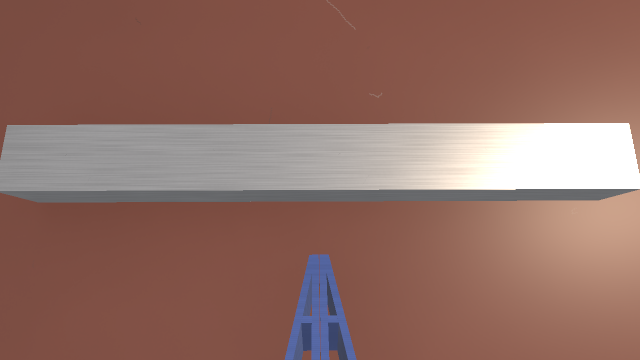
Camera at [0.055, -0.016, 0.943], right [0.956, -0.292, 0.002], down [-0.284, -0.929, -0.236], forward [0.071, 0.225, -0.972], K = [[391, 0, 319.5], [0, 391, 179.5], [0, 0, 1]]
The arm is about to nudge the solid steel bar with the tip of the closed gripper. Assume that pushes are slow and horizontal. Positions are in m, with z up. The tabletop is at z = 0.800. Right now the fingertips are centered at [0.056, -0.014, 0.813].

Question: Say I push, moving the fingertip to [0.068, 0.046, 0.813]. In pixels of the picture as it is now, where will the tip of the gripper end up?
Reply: [302, 95]

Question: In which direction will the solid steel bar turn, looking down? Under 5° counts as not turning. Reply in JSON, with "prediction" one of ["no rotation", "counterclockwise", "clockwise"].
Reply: {"prediction": "clockwise"}
